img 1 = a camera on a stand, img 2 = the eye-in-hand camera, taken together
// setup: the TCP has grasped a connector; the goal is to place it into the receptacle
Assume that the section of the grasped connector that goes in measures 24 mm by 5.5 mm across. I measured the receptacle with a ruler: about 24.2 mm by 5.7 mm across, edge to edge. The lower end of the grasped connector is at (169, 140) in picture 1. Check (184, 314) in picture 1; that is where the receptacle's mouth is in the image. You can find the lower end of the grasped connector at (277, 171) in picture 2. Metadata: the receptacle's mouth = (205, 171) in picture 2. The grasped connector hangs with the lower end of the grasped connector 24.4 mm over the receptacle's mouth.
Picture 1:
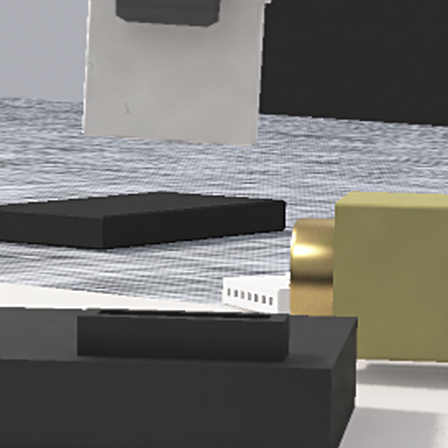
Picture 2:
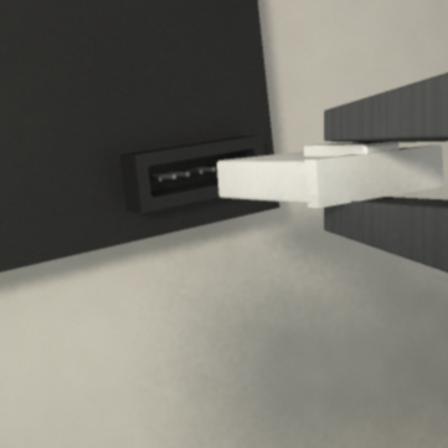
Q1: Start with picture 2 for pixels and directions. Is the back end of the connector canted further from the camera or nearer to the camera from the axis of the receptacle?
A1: further

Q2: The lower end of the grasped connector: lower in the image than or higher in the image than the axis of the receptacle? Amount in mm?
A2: higher, 0.5 mm

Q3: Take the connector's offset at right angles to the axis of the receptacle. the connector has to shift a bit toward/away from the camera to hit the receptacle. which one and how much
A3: away, 2.7 mm

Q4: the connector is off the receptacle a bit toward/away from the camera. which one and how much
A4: toward, 2.7 mm

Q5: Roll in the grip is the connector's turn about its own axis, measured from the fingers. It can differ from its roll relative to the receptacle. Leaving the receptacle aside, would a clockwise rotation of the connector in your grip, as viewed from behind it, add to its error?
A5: No

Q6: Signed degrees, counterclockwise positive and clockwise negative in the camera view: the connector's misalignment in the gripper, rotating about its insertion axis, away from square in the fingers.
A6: 5°

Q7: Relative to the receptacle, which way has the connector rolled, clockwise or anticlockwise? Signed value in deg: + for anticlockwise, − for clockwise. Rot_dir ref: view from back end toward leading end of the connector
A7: -3

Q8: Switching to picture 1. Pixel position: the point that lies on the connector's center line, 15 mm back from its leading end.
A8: (175, 32)

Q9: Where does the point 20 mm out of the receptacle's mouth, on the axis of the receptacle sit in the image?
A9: (186, 172)

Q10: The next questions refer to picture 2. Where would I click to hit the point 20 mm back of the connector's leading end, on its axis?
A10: (374, 173)

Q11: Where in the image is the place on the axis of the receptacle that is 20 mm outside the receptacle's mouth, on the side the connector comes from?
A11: (272, 174)

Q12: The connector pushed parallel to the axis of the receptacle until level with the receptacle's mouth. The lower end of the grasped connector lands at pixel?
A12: (193, 168)

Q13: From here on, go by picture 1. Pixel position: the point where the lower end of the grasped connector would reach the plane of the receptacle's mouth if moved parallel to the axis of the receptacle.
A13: (166, 313)
